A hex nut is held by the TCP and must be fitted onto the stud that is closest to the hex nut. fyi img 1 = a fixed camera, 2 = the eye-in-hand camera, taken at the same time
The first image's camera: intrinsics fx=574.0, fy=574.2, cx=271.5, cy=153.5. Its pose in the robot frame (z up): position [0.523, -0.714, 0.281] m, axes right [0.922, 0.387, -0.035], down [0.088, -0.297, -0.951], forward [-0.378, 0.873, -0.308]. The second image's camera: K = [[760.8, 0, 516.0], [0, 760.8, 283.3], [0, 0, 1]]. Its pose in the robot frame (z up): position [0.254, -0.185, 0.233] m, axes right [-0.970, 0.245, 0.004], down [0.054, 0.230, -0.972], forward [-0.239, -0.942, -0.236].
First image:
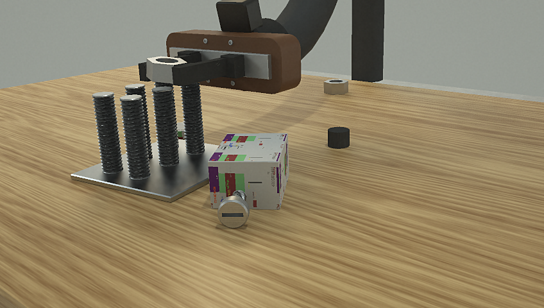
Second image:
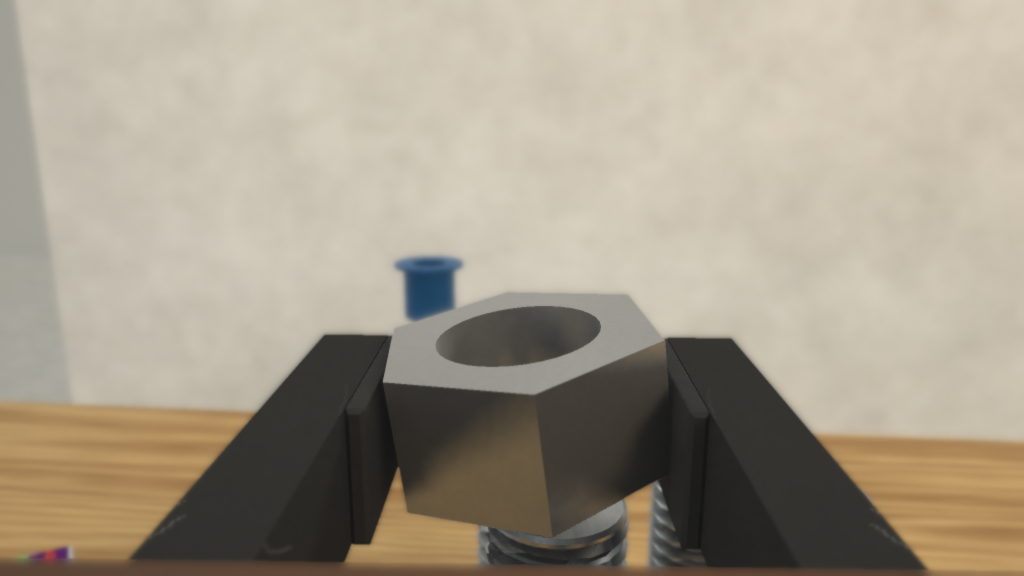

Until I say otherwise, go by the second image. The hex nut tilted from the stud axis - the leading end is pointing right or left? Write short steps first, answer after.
Leading end at (533, 455)
10 mm back along its center line: (524, 385)
If it were straight, that would be at (534, 383)
The difference has a component of 9.9 px left
At about 7.9 px/mm, that's 9.9 / 7.9 = 1.3 mm
Its top leans asin(1.3 / 10) = 7° that way, so its leading end points right
=> Right
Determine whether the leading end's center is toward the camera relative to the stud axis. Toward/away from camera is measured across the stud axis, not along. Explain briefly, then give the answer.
The second image: leading end at (533, 455), stud at (557, 501)
The first image: leading end at (166, 78), stud at (162, 88)
Let g be the gap along the axis, d the offset away from the second image's camera, and s the offset to the right in the second image
s ≈ -3.2 mm
In the second image it looks 5.7 mm out along the axis: 0.87 g + 0.49 d + 0.01 s = 5.7
In the first image it looks 4.7 mm across the axis (right is positive): -0.78 d - 0.63 s = 4.7
Solving: g = 8.5 mm, d = -3.4 mm
=> Yes
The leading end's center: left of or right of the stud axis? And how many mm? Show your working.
Leading end at (533, 455), stud at (557, 501)
Gap along the axis ≈ 8.5 mm
Pushed straight on, it lands at (533, 514)
Its miss has a component of 23.5 px left
Scale that way ≈ 7.43 px/mm
Offset = 23.5 / 7.43 = 3.2 mm
=> 3.2 mm left
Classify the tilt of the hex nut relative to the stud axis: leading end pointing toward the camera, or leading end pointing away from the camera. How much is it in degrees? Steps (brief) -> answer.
If it were straight, the hex nut would be seen about 64° from end-on
It's seen about 61° from end-on
Its top leans 64 - 61 = 3° toward the camera, so its leading end points away from the camera
=> 3° away
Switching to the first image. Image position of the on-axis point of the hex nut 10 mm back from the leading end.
(166, 68)
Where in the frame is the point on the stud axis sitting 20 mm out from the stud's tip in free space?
(160, 66)
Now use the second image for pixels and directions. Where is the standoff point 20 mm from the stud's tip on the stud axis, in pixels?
(559, 363)
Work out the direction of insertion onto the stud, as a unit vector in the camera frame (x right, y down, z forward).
[0.00, 0.97, 0.24]
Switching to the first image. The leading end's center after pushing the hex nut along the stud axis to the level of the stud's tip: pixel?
(167, 88)
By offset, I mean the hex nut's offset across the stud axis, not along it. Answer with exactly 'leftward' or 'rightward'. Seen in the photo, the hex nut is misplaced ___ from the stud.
rightward
